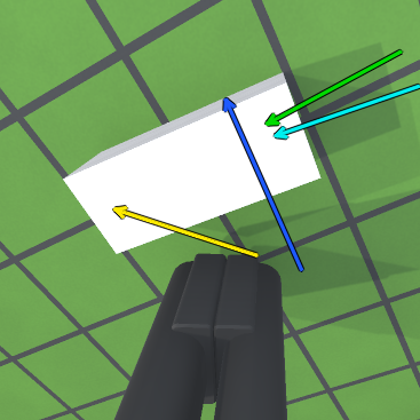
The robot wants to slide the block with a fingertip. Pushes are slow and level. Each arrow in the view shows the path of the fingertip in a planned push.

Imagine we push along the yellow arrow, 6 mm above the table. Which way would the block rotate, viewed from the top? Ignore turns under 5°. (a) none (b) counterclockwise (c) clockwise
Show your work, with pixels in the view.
The push goes from (256, 255) to (115, 209).
In the view, it goes mostly left.
The center of mass is at (199, 163). Projected to the push's height, it's at (202, 158).
The push's line passes below the center of mass.
Pushing left, below the center of mass, turns it clockwise.
Answer: c
